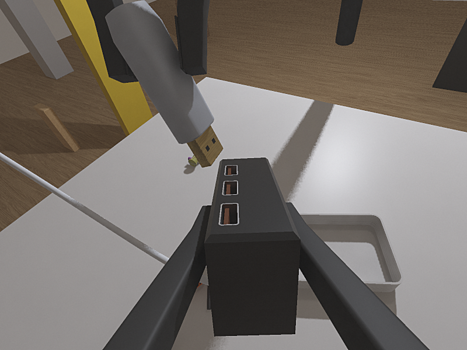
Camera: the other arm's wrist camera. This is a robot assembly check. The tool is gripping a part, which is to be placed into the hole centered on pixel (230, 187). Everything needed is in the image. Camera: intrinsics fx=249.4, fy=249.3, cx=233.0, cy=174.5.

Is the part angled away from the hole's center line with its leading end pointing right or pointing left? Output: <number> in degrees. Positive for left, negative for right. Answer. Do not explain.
-24
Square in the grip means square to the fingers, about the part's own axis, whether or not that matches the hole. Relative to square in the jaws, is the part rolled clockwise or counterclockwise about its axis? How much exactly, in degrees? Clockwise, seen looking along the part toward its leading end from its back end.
Clockwise, 23°
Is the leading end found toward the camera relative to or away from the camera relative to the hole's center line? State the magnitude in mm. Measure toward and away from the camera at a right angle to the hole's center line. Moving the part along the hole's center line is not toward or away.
Away, 5 mm
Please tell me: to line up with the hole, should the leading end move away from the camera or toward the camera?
Toward
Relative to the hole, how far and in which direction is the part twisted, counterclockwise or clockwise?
It's twisted 25° clockwise.
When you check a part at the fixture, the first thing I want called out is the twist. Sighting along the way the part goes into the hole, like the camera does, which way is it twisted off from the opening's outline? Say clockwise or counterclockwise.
clockwise
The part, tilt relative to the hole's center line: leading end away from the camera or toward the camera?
Away
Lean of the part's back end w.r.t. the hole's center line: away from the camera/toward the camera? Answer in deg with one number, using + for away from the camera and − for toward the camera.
-7
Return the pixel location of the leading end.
(213, 158)
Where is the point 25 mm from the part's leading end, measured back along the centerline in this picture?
(178, 98)
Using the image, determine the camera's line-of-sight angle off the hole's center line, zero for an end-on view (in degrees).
66°
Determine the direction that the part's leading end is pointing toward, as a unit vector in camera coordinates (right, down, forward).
[0.44, 0.78, 0.45]
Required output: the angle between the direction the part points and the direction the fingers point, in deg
29°
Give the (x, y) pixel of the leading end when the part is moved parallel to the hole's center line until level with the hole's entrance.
(215, 183)
